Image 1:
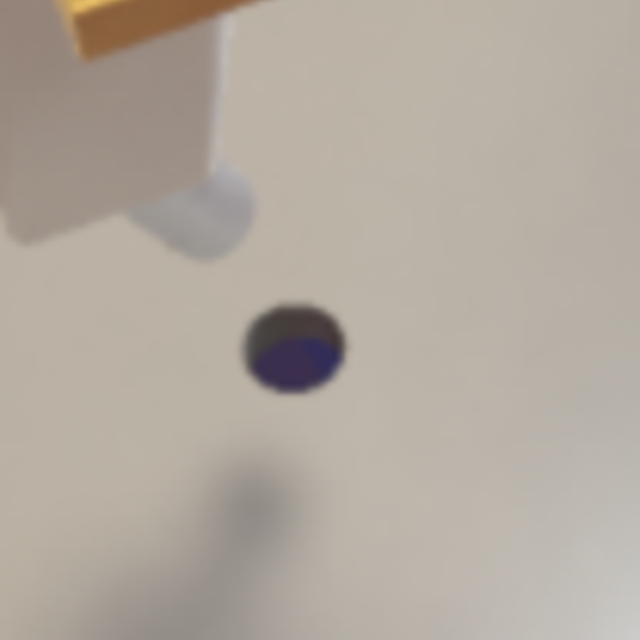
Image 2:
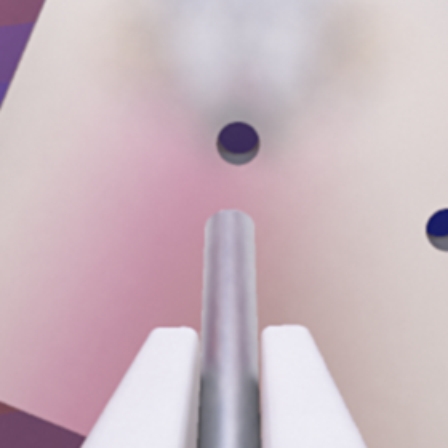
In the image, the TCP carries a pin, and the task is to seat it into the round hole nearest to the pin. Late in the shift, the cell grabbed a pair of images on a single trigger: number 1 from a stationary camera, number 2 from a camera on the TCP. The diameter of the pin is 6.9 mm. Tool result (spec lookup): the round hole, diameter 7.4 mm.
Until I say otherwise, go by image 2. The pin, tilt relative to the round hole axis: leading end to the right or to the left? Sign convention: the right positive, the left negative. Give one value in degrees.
-3
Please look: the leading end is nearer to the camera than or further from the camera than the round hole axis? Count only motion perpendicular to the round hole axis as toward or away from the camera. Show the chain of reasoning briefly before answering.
Image 2: leading end at [229, 222], round hole at [238, 143]
Image 1: leading end at [215, 216], round hole at [293, 348]
Let g be the gap along the axis, d the offset away from image 2's camera, and s the offset to the right in image 2
s ≈ -0.5 mm
In image 2 it looks 10.4 mm out along the axis: 0.37 g + 0.93 d + 0.01 s = 10.4
In image 1 it looks 9.6 mm out along the axis: 0.51 g - 0.12 d - 0.85 s = 9.6
Solving: g = 18.9 mm, d = 3.7 mm
So: Further
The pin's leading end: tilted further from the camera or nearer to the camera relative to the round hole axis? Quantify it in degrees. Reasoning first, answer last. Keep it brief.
If it were straight, the pin would be seen about 27° from end-on
It's seen about 52° from end-on
Its back end leans 52 - 27 = 25° further from the camera, so its leading end points nearer to the camera
So: Nearer, 25 deg
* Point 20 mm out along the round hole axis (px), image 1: [268, 198]
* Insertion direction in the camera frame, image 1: [0.00, 0.41, 0.91]
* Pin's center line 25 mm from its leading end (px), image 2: [229, 425]
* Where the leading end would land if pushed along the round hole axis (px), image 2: [233, 165]
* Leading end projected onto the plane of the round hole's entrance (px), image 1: [240, 357]
